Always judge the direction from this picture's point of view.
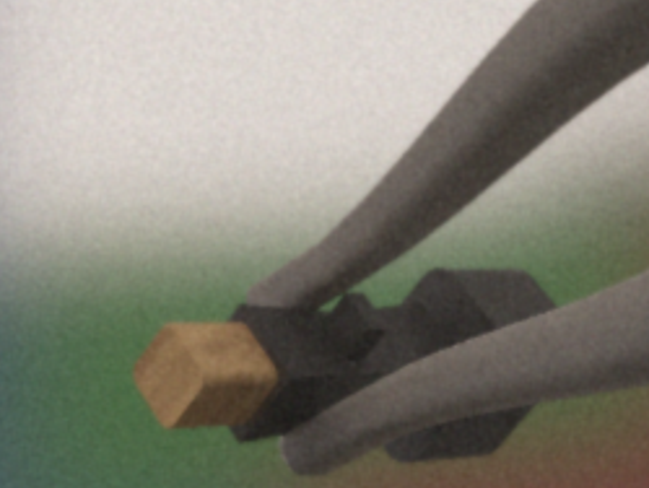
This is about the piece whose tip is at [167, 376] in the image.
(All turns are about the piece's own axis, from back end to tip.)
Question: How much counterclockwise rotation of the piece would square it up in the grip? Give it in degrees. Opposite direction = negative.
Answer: -21
